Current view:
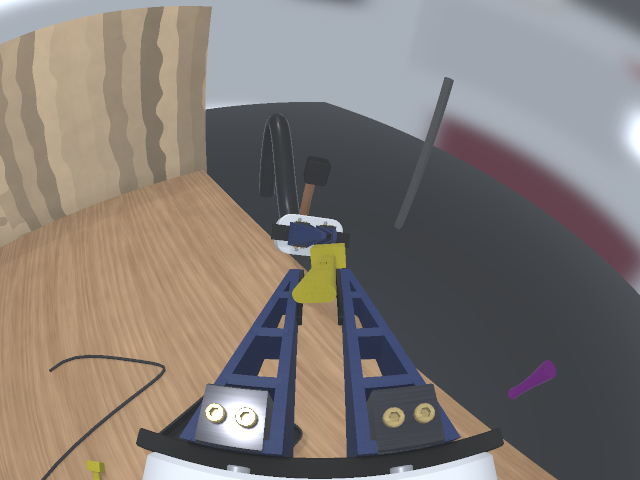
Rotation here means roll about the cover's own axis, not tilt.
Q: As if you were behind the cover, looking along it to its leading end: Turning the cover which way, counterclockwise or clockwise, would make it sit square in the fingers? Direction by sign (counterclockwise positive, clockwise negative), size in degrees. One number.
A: -5
